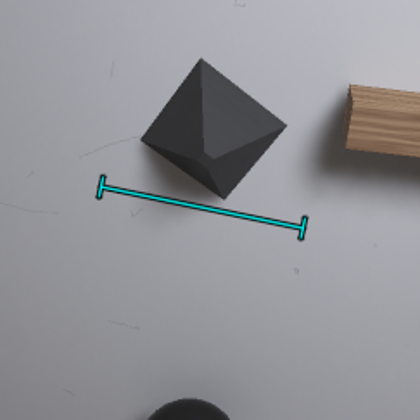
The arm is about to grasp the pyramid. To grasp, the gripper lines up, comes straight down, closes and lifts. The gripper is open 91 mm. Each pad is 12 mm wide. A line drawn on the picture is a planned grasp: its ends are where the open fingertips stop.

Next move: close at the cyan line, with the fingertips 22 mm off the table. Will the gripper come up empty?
Yes.
